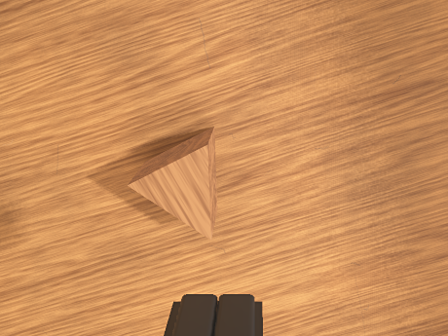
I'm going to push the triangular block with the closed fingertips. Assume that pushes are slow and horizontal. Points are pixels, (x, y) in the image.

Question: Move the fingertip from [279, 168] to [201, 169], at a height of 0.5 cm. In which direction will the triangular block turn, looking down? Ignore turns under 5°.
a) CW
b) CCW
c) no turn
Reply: c
